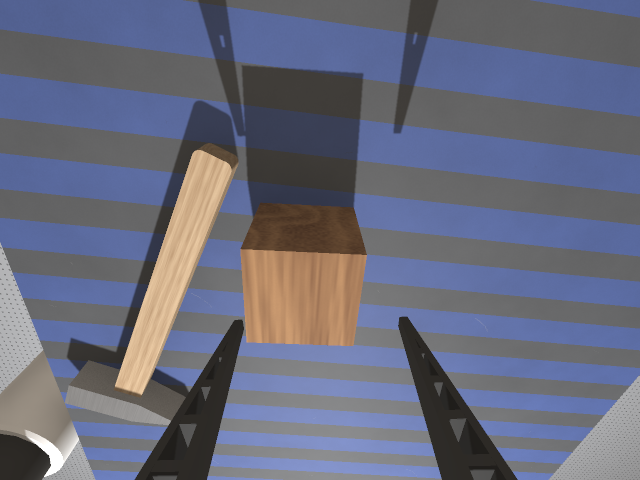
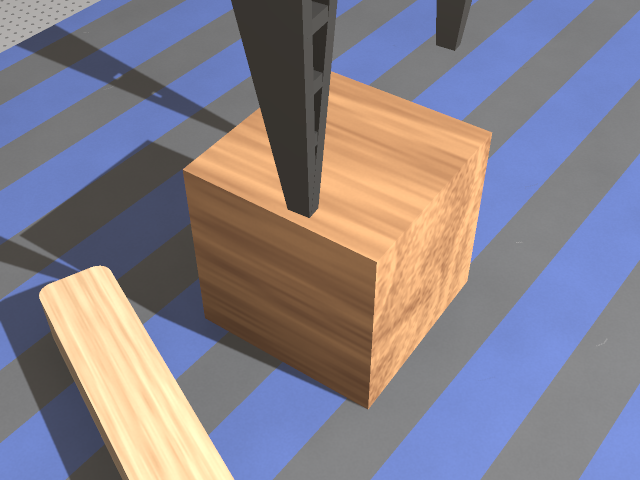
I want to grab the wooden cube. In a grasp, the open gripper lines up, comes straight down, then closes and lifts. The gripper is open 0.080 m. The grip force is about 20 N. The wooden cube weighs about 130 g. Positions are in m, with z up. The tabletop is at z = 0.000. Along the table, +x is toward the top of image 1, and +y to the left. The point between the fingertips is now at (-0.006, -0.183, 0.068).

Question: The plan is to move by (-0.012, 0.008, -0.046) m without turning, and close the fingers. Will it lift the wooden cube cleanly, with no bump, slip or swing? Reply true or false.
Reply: true

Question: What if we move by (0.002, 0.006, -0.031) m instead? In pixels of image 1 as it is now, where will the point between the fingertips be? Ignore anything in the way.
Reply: (310, 284)

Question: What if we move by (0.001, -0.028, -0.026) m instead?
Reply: (368, 290)

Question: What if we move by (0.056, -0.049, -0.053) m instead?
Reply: (404, 184)
